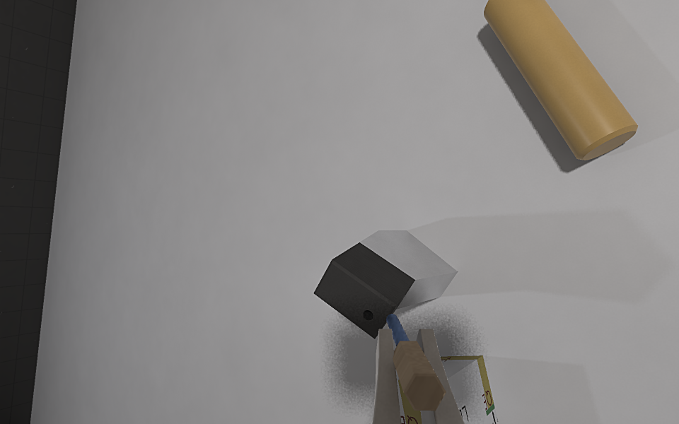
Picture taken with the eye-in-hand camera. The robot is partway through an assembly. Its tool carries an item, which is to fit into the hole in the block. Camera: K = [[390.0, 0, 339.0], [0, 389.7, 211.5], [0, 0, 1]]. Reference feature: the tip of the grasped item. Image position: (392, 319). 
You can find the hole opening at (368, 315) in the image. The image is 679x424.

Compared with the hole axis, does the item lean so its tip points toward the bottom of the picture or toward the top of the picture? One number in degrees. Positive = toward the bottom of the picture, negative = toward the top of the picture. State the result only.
10
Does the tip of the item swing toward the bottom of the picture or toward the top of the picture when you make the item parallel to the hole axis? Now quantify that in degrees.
Up, 10°
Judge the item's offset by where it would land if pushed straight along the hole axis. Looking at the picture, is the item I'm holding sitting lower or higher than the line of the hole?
higher
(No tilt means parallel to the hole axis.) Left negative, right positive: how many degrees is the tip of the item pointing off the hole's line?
-22°
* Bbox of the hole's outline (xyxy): [363, 310, 373, 320]
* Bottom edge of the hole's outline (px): (367, 320)
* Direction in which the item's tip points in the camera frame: [0.02, 0.02, 1.00]
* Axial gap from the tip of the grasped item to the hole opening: 16.1 mm
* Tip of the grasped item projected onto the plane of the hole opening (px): (402, 304)
